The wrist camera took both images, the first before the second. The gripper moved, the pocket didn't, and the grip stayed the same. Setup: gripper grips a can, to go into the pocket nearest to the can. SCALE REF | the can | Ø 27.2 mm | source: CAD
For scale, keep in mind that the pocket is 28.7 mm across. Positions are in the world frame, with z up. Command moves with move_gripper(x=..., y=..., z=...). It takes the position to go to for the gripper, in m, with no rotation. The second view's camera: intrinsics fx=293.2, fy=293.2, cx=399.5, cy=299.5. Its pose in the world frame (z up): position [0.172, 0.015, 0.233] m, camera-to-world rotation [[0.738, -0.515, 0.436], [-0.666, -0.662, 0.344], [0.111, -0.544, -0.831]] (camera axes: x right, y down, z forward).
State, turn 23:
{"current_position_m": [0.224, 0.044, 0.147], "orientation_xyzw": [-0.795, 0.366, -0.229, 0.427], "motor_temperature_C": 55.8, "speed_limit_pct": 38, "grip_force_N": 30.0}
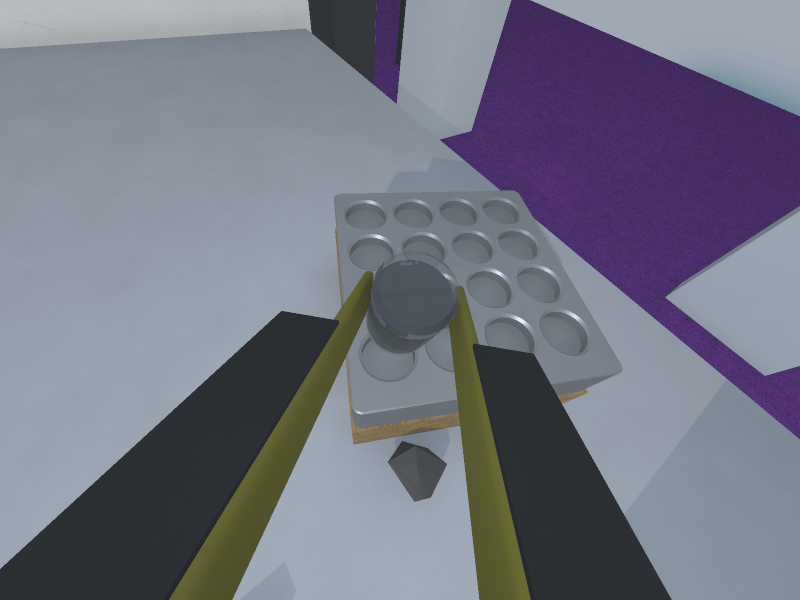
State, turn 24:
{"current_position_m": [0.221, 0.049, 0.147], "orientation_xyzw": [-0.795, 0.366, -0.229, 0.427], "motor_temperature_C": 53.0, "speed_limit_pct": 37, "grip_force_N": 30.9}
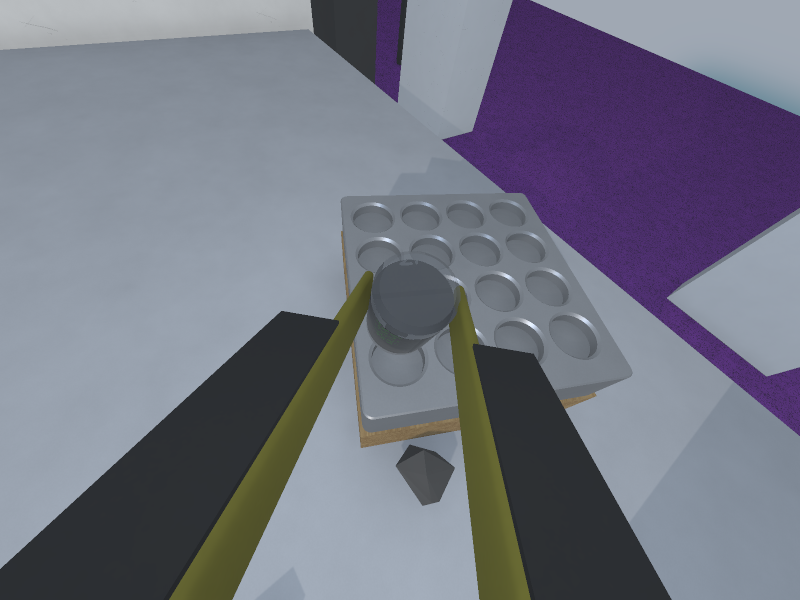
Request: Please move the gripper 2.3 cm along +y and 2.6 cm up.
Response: move_gripper(x=0.221, y=0.072, z=0.173)
